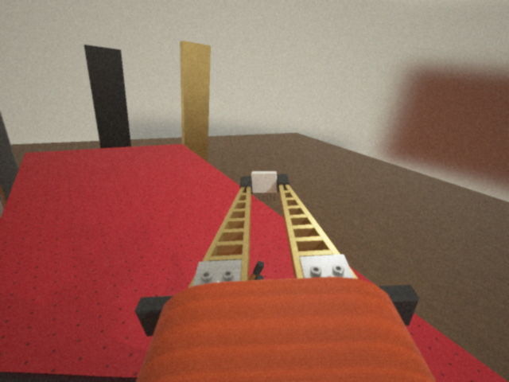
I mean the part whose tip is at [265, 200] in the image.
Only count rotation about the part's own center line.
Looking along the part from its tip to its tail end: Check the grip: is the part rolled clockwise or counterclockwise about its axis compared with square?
counterclockwise
